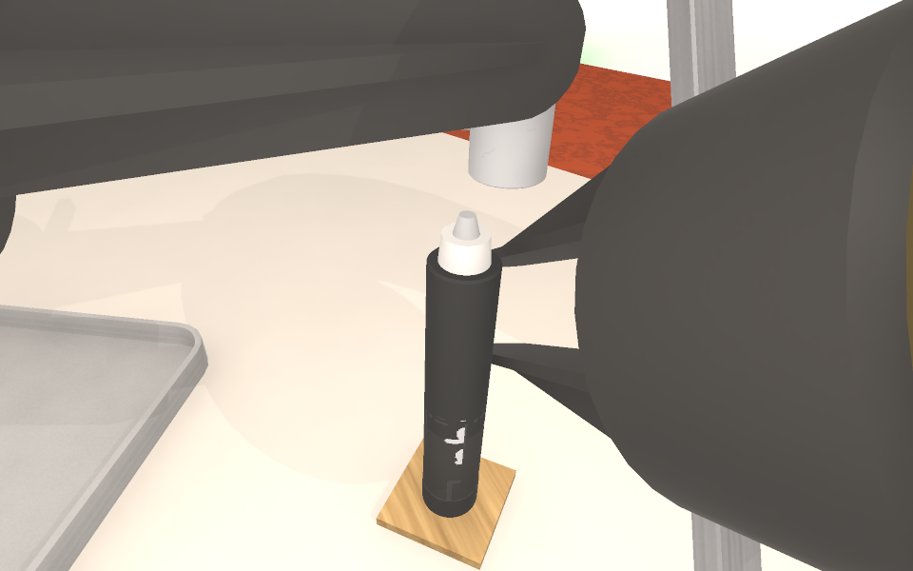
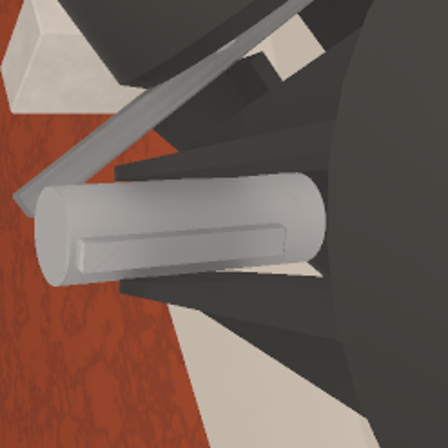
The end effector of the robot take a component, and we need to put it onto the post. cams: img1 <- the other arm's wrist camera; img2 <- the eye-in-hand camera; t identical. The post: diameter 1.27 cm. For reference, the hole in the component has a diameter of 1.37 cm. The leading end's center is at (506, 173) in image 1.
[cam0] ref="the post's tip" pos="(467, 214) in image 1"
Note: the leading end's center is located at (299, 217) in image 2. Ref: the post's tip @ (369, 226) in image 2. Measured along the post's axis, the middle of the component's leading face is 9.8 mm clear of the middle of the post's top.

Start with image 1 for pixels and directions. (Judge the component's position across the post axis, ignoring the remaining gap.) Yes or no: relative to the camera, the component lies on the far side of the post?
Yes

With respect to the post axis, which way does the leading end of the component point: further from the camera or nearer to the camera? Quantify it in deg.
1 degree nearer
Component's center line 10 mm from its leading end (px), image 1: (510, 126)
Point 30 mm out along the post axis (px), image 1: (476, 72)
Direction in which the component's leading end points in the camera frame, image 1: [-0.03, 0.83, 0.56]
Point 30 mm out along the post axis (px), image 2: (225, 235)
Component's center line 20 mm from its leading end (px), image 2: (205, 224)
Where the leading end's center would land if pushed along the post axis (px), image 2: (343, 214)
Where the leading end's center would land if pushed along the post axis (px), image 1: (502, 214)
